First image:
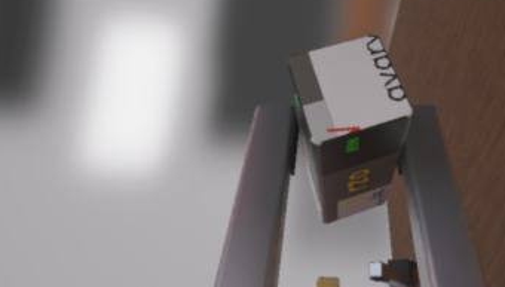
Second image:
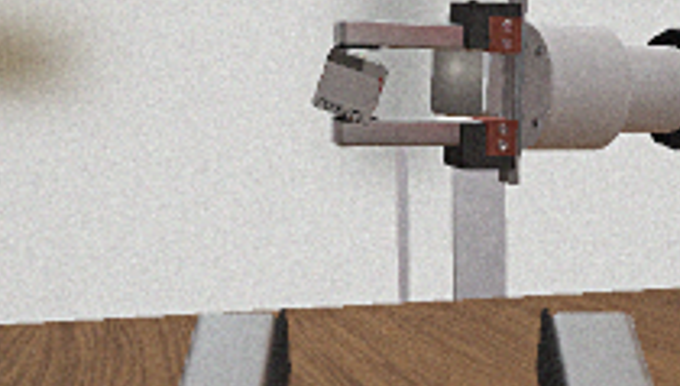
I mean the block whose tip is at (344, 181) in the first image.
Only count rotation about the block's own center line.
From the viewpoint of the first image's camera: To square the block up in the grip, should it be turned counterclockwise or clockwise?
Clockwise

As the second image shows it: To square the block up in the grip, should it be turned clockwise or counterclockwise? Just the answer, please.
Counterclockwise

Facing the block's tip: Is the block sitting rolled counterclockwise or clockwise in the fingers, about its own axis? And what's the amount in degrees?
18° clockwise

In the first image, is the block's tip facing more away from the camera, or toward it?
Away
